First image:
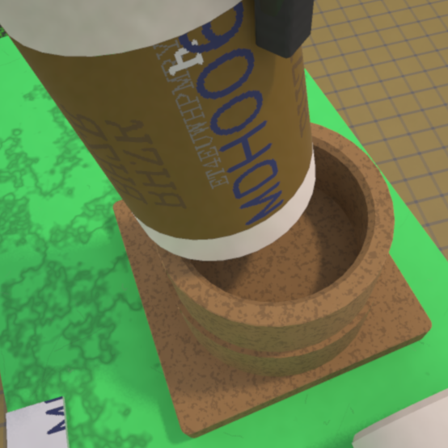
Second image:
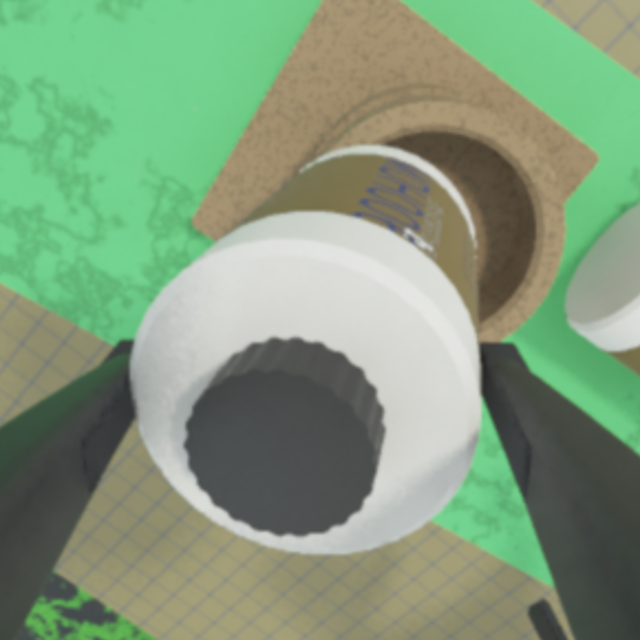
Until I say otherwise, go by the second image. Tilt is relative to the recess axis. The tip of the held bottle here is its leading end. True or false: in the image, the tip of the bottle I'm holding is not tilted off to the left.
True
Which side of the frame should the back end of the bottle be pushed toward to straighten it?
Right
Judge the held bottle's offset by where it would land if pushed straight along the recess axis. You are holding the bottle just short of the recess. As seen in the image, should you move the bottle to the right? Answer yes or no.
Yes
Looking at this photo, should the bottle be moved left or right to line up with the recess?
It should be moved right.
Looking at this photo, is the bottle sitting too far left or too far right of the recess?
It's sitting too far left.
